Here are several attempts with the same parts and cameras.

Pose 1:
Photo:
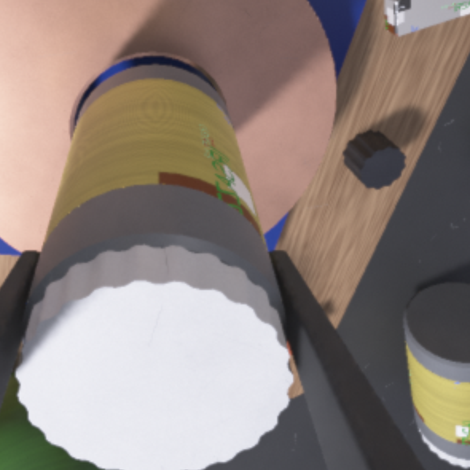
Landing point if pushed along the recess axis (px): (149, 120)

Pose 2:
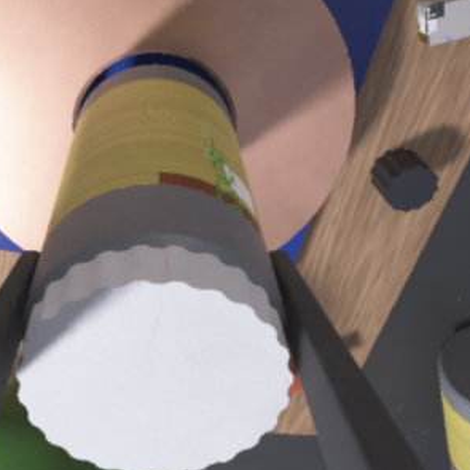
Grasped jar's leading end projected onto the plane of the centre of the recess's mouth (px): (154, 128)

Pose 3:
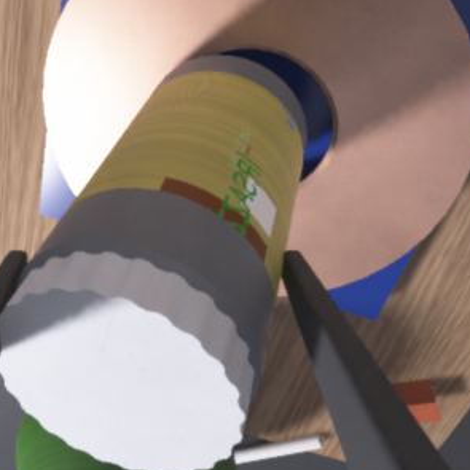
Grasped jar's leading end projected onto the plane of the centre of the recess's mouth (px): (226, 125)

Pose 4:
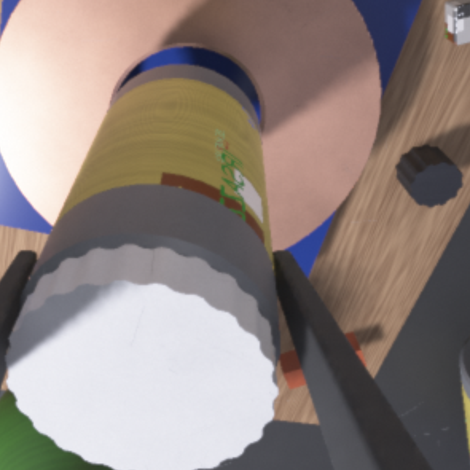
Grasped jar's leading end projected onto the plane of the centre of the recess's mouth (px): (182, 114)

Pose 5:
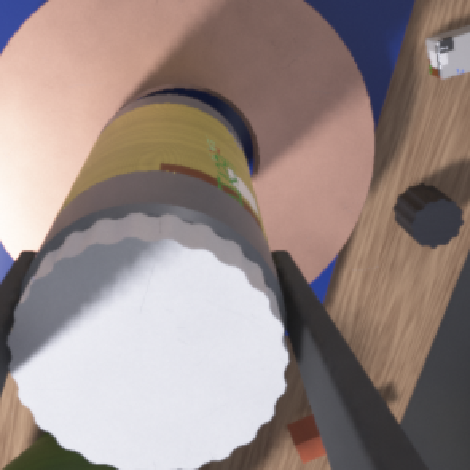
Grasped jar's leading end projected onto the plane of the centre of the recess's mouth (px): (167, 161)
